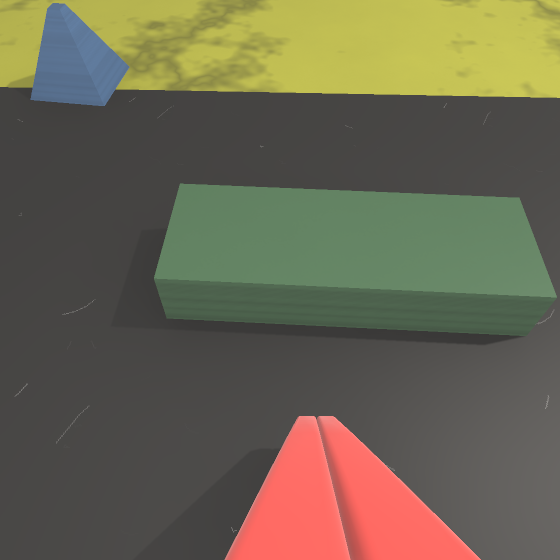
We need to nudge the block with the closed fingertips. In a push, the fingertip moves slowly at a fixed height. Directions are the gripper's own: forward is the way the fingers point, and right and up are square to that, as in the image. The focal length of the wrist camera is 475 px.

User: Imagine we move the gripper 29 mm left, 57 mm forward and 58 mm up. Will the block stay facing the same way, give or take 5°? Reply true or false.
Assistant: false

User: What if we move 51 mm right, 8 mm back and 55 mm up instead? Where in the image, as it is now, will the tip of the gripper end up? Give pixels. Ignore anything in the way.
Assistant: (541, 224)
